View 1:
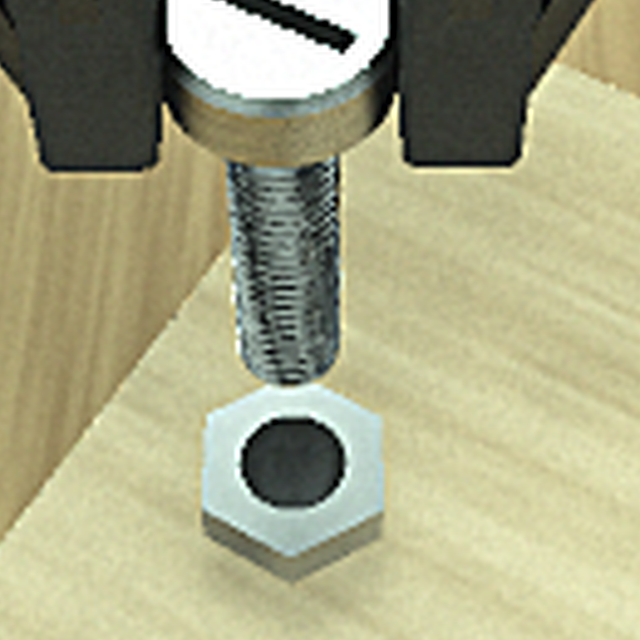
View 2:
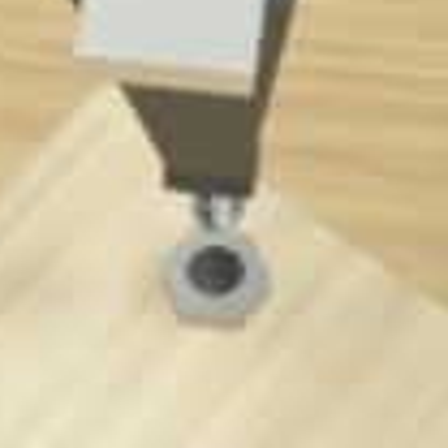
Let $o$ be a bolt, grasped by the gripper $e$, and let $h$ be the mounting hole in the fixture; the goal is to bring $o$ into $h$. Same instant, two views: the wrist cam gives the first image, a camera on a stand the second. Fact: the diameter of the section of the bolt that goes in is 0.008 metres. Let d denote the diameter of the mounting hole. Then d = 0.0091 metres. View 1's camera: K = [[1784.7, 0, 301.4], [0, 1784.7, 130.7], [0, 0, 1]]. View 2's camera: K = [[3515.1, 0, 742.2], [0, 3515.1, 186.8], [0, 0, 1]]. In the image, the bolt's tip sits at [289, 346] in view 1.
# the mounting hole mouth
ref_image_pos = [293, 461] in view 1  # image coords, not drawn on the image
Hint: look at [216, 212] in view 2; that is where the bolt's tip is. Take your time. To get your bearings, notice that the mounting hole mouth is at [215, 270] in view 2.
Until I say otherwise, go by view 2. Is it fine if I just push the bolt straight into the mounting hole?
Yes. It's lined up and straight, so guide it straight in.
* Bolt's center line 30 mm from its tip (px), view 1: [280, 99]
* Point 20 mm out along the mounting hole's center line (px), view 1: [288, 335]
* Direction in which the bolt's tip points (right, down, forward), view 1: [0.01, 0.63, 0.78]
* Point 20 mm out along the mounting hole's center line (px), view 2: [214, 204]
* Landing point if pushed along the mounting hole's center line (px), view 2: [217, 271]
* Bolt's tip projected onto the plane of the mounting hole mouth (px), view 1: [293, 458]
